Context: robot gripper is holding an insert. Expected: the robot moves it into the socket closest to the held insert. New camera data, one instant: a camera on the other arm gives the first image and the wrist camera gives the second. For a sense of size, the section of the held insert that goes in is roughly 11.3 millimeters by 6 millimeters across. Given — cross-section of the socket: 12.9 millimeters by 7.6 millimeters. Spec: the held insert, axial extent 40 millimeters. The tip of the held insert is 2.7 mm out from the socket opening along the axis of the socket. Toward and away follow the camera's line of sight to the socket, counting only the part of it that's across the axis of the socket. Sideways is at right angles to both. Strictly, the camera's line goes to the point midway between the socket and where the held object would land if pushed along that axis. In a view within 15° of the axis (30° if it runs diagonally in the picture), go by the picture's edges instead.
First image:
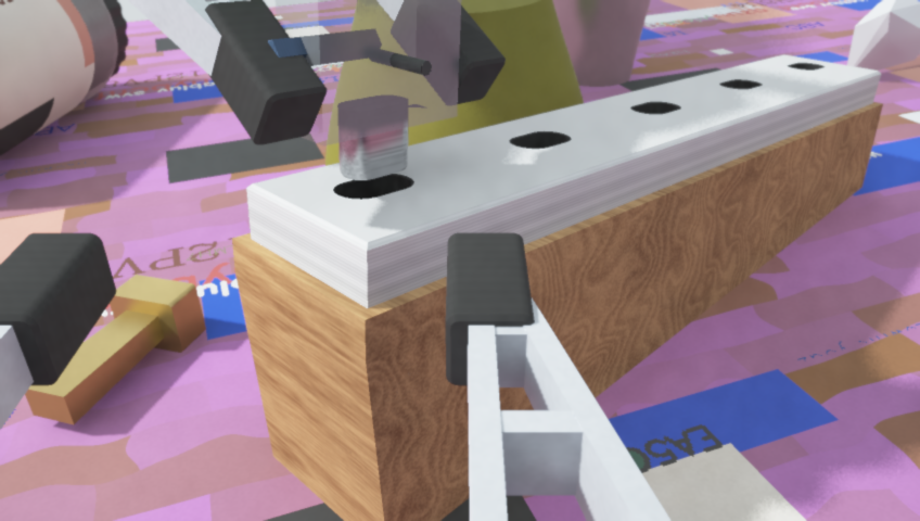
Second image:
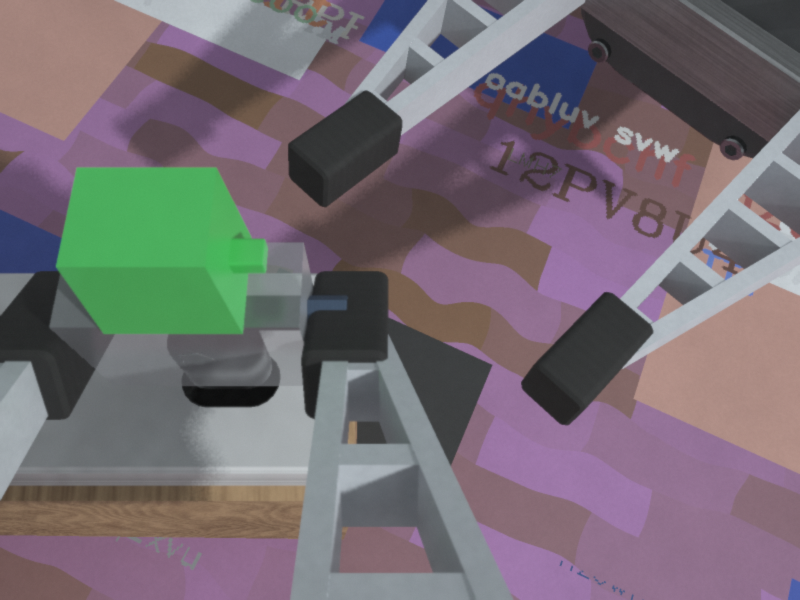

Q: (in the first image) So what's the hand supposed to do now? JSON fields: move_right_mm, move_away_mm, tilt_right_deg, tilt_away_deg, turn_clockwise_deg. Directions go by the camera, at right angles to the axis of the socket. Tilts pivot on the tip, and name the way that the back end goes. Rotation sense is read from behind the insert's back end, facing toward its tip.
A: {"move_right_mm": 0.0, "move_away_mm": 0.7, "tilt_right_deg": 0, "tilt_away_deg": 0, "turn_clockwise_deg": 0}
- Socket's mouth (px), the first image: (374, 185)
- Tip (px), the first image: (374, 170)
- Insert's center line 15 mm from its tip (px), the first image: (373, 69)
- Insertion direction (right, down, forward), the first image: [-0.04, 0.90, 0.43]
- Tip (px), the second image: (230, 368)
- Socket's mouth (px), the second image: (231, 378)
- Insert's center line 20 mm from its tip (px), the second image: (194, 308)
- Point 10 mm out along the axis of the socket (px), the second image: (215, 353)
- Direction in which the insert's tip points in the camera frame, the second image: [0.00, 0.41, 0.91]
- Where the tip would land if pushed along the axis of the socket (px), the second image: (234, 374)
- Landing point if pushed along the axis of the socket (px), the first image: (374, 187)
